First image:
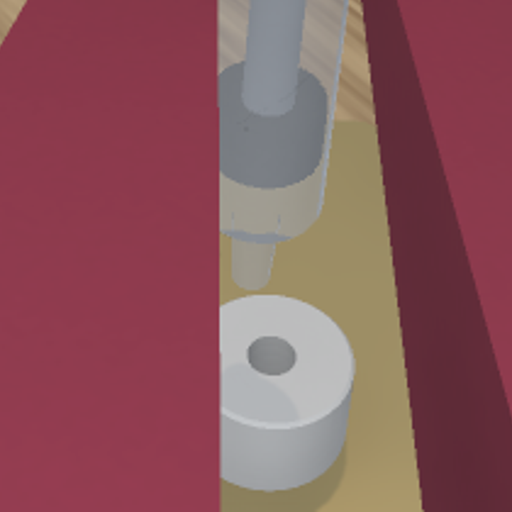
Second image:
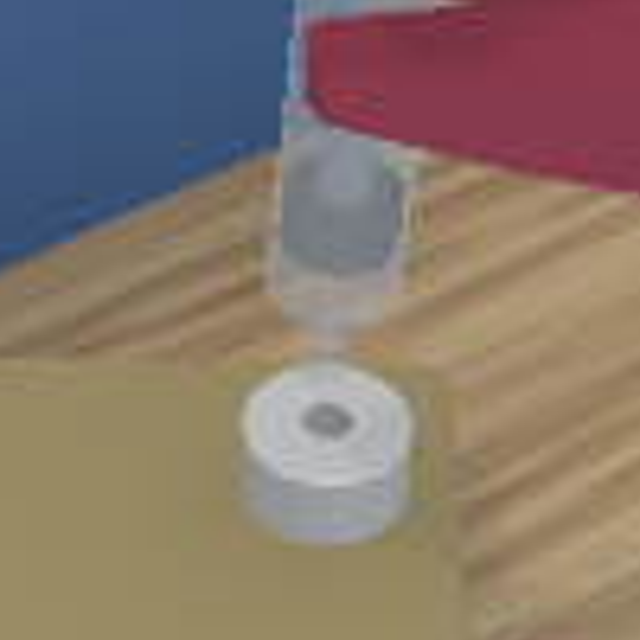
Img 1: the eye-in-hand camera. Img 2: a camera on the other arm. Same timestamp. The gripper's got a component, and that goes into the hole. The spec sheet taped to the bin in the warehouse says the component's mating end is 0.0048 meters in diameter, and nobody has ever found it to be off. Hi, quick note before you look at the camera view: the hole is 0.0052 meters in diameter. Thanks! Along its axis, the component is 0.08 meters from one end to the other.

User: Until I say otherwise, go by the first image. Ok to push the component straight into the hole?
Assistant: No. Swing the component's top 3° away from the camera, pivoting on its leading end. Move the component 3 mm right and 1 mm toward the camera. Then push it straight in.
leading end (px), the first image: (250, 275)
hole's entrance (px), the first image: (271, 355)
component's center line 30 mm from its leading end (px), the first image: (273, 47)
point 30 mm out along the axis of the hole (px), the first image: (295, 129)
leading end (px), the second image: (319, 371)
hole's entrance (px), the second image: (327, 420)
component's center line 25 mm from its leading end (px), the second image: (345, 179)
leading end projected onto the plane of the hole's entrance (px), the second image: (315, 440)
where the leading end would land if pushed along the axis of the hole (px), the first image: (244, 345)

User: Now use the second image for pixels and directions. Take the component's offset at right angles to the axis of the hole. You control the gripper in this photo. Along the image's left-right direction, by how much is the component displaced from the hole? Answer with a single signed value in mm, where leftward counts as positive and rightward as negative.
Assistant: +1 mm
